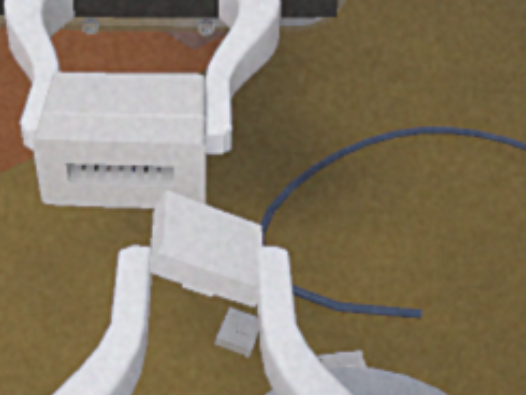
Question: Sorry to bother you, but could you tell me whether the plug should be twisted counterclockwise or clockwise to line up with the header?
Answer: Counterclockwise
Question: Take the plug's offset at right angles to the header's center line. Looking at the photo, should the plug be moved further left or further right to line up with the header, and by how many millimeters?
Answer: Further left, 17.5 mm
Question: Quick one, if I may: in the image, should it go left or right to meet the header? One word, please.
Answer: left
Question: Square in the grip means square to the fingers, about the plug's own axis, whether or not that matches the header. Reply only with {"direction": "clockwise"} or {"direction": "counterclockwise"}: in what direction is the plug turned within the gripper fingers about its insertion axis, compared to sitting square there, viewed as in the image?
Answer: {"direction": "clockwise"}
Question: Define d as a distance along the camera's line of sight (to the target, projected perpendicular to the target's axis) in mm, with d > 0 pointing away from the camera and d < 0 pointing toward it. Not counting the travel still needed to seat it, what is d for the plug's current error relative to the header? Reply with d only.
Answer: 2.4
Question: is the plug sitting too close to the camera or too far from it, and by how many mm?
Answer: too far from the camera, 2.4 mm
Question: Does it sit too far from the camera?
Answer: Yes.
